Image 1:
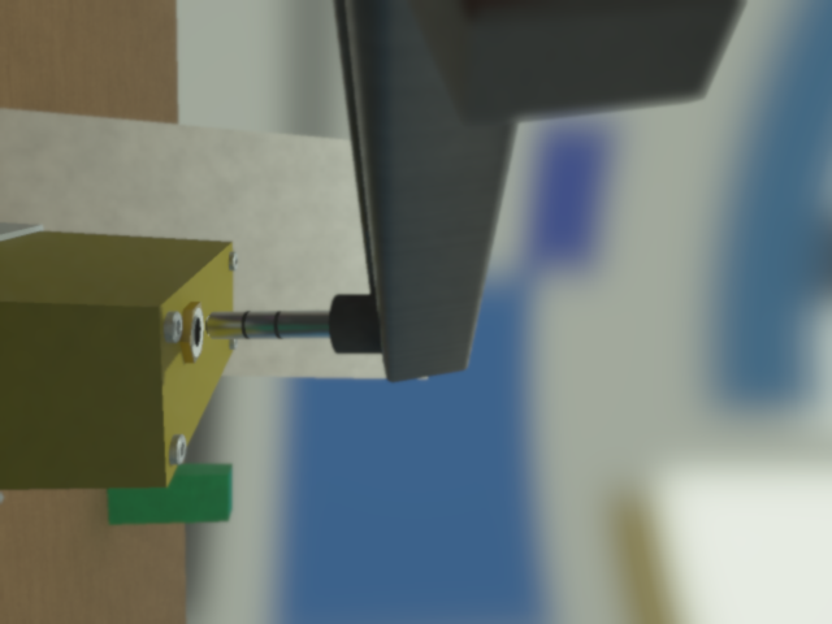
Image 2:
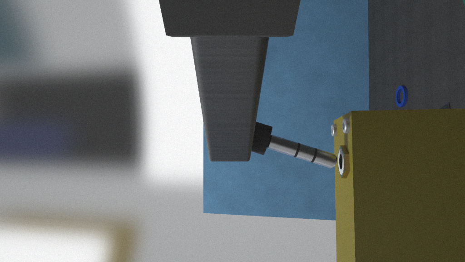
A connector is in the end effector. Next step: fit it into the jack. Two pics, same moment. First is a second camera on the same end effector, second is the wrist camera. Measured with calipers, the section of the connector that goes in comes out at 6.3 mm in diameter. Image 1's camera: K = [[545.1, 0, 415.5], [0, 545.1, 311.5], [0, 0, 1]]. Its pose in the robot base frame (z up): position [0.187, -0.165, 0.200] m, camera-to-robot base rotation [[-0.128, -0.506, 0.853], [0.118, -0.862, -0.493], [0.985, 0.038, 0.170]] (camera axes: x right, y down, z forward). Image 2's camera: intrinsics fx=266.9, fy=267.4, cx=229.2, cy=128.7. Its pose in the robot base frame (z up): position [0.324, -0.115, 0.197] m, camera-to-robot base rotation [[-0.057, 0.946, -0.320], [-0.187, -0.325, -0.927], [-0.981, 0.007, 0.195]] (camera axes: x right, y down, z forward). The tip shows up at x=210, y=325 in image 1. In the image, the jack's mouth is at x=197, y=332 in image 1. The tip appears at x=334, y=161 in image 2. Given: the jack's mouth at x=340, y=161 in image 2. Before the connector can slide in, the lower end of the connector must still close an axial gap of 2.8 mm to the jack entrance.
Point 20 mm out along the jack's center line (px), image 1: x=287, y=334
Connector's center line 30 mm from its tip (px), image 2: x=267, y=140
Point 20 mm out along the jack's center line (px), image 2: x=293, y=160
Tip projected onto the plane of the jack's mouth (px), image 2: x=341, y=162
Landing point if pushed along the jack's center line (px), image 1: x=197, y=325
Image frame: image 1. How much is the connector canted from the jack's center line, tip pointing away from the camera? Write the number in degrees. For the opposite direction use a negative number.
19
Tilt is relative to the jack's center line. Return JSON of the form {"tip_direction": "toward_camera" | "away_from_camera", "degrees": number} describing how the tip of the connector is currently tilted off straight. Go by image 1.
{"tip_direction": "away_from_camera", "degrees": 19}
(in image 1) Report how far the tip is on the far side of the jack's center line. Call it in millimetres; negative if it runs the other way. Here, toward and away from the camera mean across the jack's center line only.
-0.4
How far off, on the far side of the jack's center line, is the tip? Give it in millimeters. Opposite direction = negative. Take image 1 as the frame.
-0.4
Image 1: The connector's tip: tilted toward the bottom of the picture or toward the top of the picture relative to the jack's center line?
Down
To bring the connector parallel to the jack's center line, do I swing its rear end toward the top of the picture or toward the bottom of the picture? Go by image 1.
Down
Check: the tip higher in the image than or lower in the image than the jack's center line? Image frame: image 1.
Higher
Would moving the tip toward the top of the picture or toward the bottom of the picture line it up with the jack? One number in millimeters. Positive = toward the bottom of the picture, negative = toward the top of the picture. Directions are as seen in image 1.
1.6
